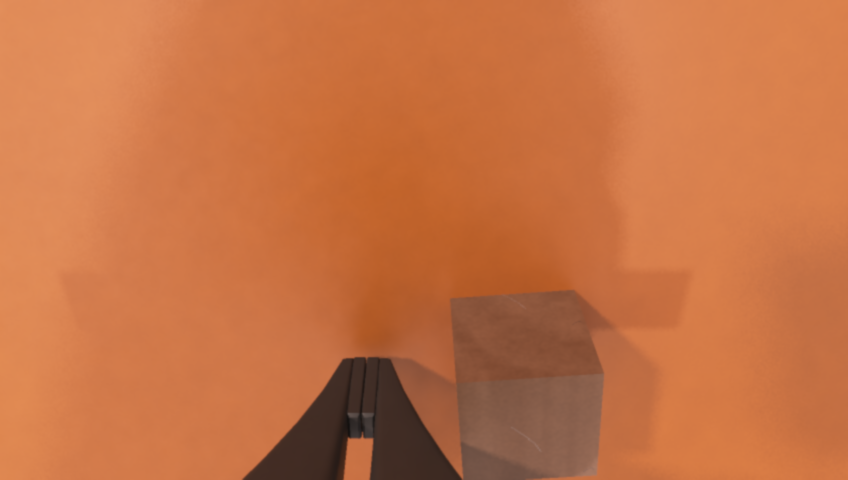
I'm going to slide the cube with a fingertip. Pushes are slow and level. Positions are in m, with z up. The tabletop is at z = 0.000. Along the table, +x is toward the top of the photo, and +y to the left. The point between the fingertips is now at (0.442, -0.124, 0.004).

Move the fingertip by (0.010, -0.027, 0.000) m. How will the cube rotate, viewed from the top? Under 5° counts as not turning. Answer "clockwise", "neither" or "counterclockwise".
clockwise

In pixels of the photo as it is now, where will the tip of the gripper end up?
(506, 326)

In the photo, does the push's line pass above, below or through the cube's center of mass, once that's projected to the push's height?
Above it
